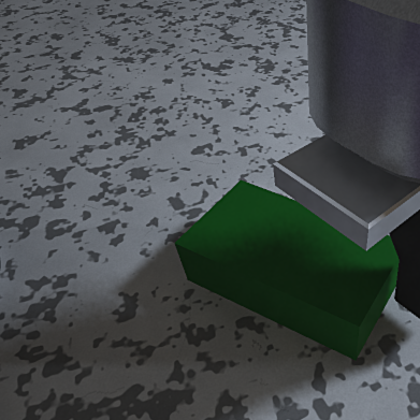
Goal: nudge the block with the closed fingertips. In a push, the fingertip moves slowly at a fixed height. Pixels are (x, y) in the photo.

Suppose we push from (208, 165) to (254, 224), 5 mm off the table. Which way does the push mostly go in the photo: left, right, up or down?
down

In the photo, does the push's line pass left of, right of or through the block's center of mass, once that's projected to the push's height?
Through it

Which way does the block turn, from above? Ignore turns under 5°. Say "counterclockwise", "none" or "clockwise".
none
